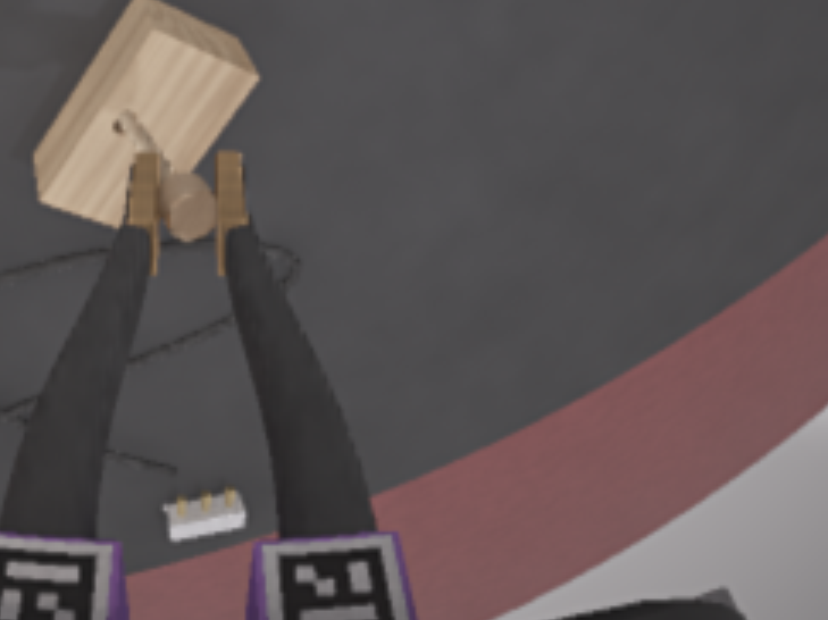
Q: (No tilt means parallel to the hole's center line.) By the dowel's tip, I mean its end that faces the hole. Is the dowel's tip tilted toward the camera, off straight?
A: No.
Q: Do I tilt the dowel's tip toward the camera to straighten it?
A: Yes.
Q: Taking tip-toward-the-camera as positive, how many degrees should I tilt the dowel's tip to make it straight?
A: 7.6 degrees
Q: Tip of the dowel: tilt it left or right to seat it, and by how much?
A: Right by 8.9°
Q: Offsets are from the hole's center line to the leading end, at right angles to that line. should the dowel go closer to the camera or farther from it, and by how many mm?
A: farther from the camera, 7 mm
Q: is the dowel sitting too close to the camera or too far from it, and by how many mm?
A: too close to the camera, 7 mm
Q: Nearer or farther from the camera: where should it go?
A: farther
